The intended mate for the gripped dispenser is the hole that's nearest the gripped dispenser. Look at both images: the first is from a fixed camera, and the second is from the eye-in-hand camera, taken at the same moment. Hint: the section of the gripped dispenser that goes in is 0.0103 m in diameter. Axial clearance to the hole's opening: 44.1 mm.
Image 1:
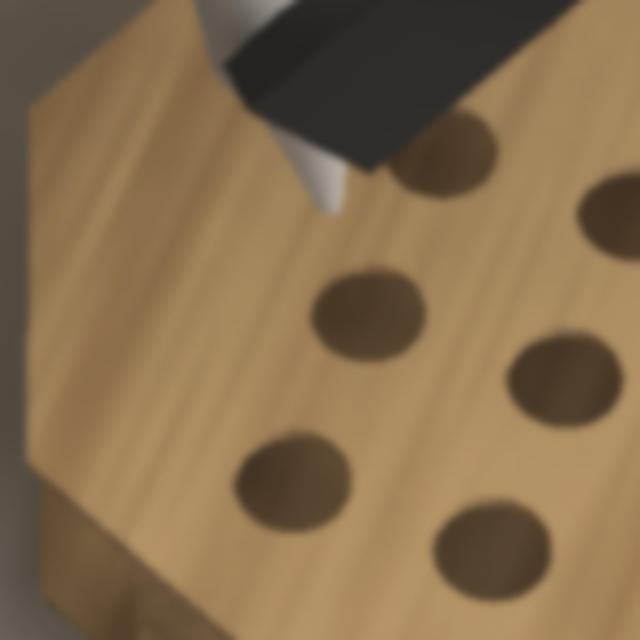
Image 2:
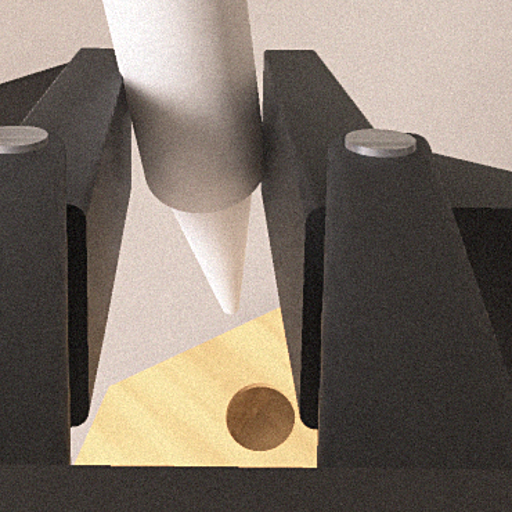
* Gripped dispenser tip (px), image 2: (230, 306)
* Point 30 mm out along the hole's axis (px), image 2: (241, 331)
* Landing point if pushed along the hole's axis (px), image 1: (328, 469)
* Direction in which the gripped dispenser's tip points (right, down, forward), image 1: [0.18, 0.48, 0.86]
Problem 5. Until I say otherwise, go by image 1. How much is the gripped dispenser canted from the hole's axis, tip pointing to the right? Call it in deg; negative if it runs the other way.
+7.0
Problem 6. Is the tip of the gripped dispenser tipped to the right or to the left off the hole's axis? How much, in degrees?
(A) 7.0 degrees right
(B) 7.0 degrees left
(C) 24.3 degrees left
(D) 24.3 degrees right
A
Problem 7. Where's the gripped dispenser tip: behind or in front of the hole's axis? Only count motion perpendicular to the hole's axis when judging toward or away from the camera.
Behind
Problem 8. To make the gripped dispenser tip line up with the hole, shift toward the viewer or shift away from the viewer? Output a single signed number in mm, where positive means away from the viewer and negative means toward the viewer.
-1.3
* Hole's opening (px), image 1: (292, 481)
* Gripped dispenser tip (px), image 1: (329, 203)
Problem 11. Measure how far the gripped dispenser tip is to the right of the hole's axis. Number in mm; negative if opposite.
+3.2
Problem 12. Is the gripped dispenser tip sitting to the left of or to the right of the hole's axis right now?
Right
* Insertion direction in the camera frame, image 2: [0.13, 0.64, 0.76]
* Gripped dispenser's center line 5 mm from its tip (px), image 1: (322, 173)
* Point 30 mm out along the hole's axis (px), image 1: (291, 306)
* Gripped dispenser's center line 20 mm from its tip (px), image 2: (211, 201)
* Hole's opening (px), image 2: (260, 416)
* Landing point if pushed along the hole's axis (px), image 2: (260, 438)
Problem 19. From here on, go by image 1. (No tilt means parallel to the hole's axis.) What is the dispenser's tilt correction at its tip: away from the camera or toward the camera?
The tip needs 2.9° toward the camera.
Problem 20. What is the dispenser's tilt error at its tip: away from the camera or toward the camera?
The tip is off by 2.9° away from the camera.
